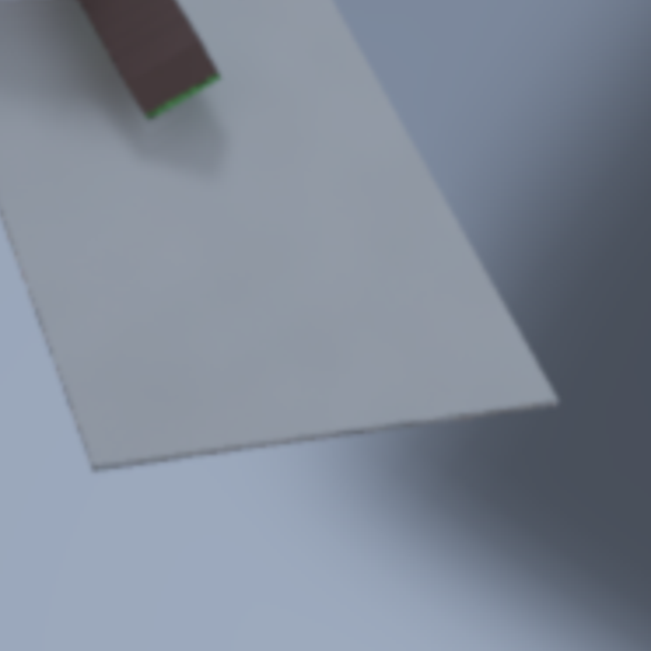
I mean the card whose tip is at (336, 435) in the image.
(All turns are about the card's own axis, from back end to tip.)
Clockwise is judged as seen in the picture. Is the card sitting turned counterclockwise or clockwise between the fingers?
clockwise
